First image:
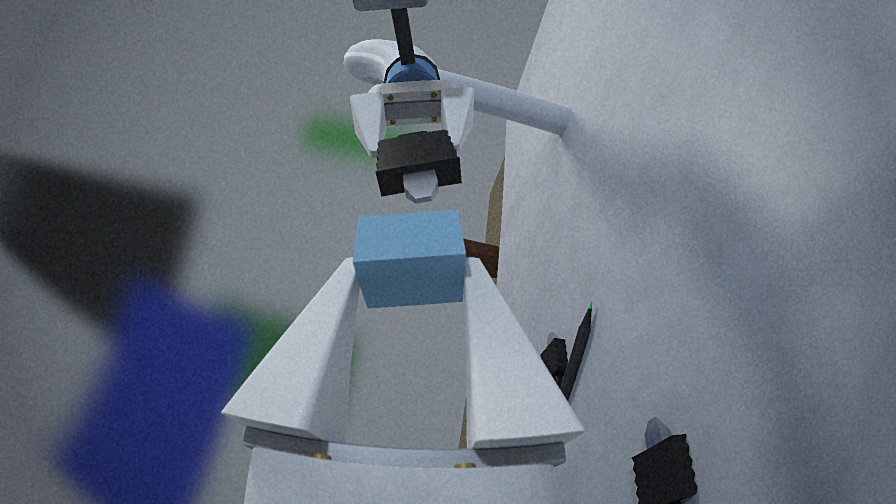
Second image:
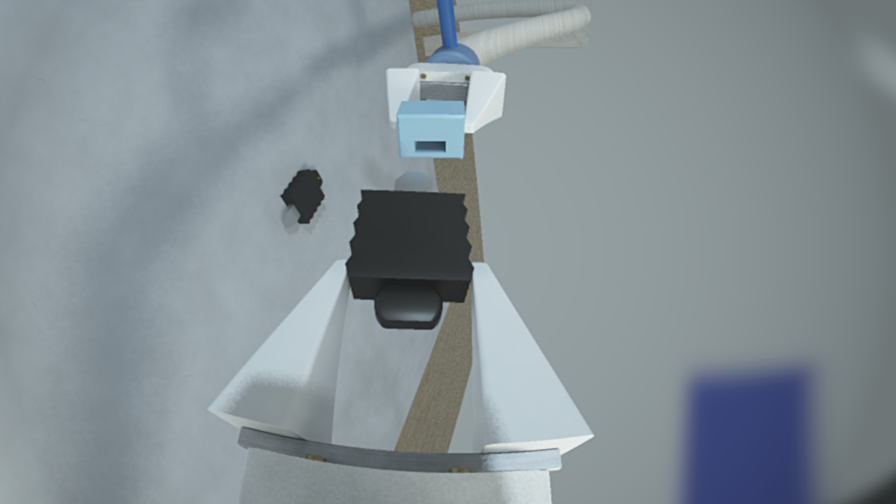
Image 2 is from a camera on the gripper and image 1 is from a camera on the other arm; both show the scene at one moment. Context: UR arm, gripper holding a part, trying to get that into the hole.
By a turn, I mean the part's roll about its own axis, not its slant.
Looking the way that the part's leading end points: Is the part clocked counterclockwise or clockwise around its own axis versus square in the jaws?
clockwise
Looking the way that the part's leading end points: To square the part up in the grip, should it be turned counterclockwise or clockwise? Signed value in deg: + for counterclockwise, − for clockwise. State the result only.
+5
